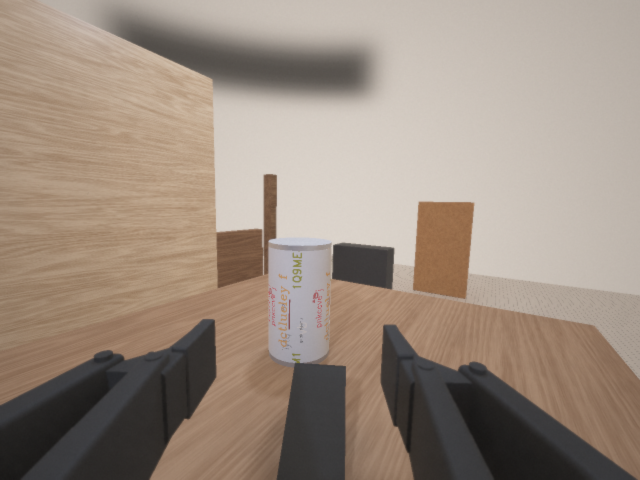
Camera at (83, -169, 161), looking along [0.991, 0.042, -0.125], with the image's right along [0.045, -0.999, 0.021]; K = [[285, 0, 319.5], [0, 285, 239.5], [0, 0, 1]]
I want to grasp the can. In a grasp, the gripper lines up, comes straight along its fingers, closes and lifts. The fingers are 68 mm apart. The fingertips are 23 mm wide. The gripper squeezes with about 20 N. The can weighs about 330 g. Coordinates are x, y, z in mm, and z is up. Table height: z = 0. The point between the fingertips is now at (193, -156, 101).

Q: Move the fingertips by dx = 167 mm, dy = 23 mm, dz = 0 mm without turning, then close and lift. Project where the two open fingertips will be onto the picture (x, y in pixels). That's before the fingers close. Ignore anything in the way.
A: (261, 263) and (329, 265)

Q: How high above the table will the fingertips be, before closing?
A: 101 mm

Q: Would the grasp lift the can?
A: No

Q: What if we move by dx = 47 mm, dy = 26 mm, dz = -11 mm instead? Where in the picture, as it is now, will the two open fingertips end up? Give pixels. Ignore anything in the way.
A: (204, 323) and (320, 327)

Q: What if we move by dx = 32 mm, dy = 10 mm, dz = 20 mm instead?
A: (221, 279) and (354, 283)

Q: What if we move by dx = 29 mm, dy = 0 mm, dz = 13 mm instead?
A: (238, 294) and (372, 298)

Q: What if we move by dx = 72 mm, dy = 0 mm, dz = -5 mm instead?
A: (260, 301) and (362, 304)

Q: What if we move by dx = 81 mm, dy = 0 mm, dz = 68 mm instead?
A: (263, 190) and (365, 192)

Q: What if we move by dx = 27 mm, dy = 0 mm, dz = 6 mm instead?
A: (237, 310) and (372, 313)

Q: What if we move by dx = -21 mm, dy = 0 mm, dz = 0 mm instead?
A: (191, 379) and (392, 386)

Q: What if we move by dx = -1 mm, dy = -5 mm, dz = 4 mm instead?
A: (227, 341) and (395, 346)
